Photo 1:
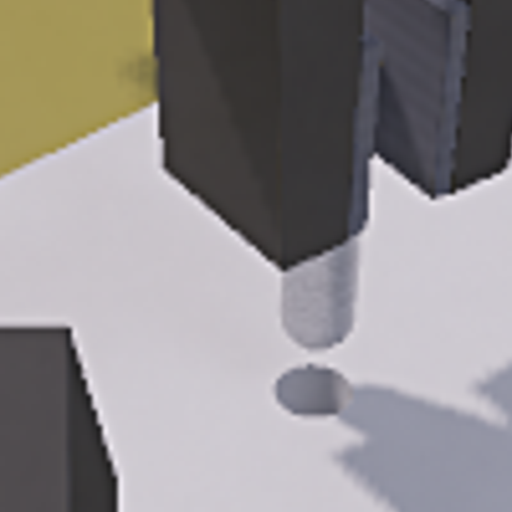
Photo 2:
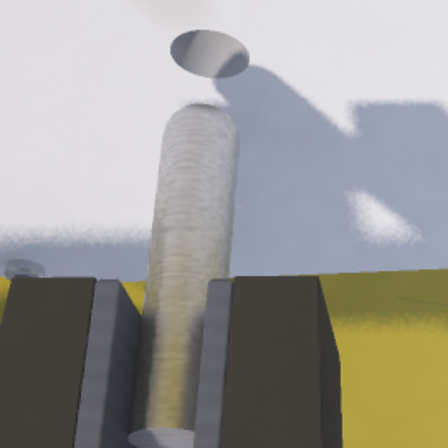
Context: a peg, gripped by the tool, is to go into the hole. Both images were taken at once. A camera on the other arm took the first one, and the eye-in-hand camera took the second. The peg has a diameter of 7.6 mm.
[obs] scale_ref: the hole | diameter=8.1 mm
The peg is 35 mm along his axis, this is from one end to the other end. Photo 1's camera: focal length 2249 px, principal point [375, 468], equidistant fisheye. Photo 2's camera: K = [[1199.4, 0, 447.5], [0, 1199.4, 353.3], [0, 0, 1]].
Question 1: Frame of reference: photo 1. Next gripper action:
It's lined up and straight, so push it straight in.
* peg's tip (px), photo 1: [316, 340]
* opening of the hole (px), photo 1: [313, 391]
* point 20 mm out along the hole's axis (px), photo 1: [322, 238]
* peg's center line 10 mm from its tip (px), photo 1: [320, 263]
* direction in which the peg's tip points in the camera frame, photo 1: [-0.06, 0.71, 0.70]
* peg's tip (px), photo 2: [204, 110]
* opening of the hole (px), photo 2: [210, 54]
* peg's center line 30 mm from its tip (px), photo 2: [176, 389]
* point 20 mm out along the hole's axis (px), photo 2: [193, 226]
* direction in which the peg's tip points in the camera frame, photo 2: [0.00, -0.92, 0.39]
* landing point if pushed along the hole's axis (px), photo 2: [210, 54]
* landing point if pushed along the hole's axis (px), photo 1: [313, 390]
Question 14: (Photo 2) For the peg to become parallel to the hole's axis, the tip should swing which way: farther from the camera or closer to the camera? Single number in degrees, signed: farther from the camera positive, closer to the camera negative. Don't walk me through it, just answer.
0
